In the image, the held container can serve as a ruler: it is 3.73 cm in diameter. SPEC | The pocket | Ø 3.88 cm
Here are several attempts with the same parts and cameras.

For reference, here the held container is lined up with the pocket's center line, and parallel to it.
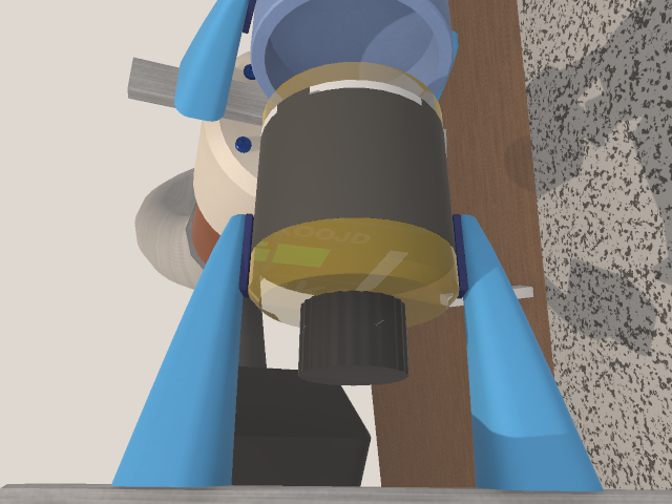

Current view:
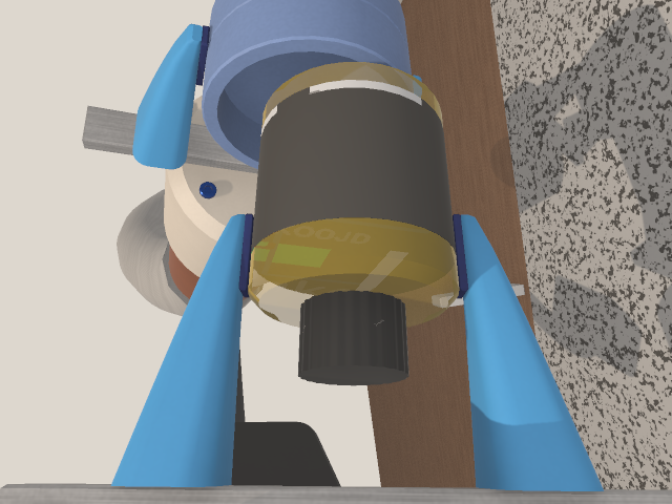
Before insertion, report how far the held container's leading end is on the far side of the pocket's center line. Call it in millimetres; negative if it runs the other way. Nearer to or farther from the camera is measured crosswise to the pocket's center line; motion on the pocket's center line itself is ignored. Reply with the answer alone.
-0.8
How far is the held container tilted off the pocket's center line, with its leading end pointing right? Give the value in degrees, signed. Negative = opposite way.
2
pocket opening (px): (309, 121)

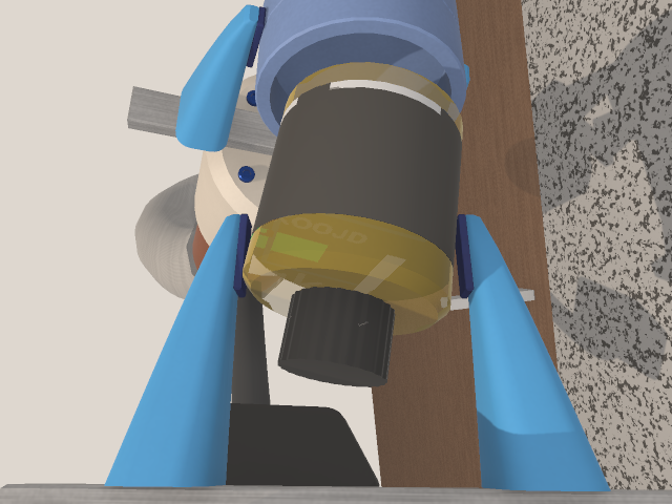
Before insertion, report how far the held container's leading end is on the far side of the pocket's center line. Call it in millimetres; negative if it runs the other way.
0.2
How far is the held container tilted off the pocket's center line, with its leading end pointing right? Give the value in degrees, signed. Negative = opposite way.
9
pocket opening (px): (359, 105)
